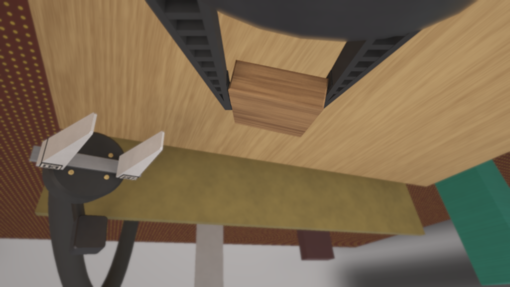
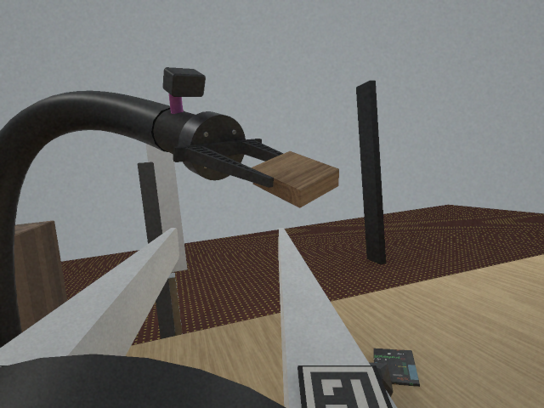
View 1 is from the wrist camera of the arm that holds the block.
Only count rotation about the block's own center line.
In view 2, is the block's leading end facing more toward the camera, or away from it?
Toward
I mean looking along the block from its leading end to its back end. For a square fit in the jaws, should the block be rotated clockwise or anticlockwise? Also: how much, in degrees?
Clockwise, 13 deg
